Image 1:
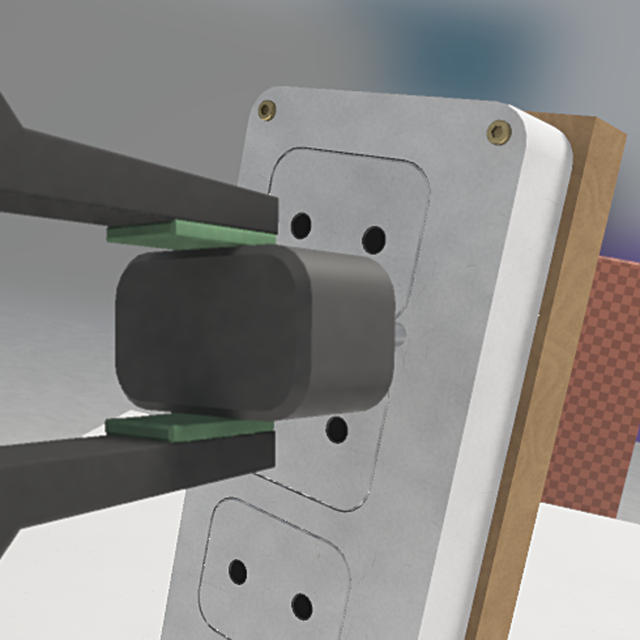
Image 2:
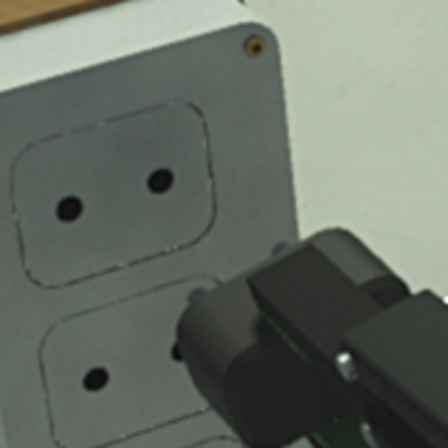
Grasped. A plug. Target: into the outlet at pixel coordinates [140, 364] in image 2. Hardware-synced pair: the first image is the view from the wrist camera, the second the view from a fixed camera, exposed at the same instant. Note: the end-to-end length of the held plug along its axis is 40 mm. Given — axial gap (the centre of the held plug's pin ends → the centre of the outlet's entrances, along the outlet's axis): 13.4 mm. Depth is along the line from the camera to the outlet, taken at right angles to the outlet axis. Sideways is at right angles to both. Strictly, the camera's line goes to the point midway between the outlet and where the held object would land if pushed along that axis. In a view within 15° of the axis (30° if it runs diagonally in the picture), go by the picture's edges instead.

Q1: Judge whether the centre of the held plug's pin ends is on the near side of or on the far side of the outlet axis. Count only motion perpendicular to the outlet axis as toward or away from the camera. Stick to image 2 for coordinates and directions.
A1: Near side
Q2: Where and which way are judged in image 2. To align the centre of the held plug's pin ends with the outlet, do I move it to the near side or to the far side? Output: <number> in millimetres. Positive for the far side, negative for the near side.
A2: 10.8
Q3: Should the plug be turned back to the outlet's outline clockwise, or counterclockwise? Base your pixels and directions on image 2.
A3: clockwise
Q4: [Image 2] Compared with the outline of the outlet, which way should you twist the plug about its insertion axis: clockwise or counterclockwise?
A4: Twist it clockwise.
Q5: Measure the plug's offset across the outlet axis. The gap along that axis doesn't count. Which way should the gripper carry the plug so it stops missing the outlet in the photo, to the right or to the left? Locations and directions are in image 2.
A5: It should carry it to the left.
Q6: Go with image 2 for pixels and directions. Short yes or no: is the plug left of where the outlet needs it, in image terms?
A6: No
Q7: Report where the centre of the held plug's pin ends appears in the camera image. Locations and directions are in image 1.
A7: (353, 334)
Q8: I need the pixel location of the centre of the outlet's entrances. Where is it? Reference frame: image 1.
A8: (301, 416)
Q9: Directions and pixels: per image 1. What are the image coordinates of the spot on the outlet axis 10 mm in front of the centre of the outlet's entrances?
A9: (270, 420)
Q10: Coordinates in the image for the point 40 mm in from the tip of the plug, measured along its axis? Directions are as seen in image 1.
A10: (198, 331)
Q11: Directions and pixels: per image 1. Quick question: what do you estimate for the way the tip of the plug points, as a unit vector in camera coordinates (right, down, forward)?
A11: [0.62, -0.01, 0.78]
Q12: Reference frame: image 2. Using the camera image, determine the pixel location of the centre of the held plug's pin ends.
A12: (238, 273)
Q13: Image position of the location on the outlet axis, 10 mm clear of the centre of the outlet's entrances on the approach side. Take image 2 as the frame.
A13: (159, 388)
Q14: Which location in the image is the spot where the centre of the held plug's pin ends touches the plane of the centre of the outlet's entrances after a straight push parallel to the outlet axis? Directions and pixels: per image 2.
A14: (210, 244)
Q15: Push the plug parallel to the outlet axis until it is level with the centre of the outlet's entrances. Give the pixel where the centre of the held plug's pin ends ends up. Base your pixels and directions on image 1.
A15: (392, 334)
